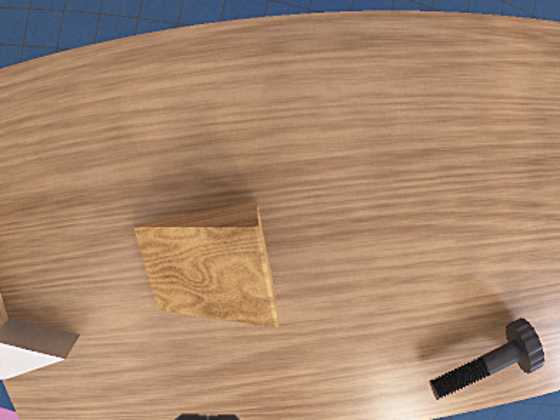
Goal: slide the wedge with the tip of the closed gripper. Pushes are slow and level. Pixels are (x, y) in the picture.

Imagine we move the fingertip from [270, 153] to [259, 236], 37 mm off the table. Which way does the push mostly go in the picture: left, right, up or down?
down

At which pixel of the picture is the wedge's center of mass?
[221, 264]

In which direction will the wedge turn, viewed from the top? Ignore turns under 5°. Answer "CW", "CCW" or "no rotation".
CW
